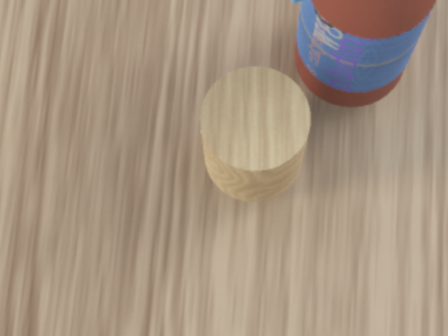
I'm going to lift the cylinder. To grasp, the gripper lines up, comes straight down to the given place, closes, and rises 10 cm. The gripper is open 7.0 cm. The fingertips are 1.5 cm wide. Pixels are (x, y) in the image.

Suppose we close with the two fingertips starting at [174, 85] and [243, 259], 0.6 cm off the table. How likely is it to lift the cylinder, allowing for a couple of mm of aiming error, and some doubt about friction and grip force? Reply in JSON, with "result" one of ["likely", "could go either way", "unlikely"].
{"result": "could go either way"}
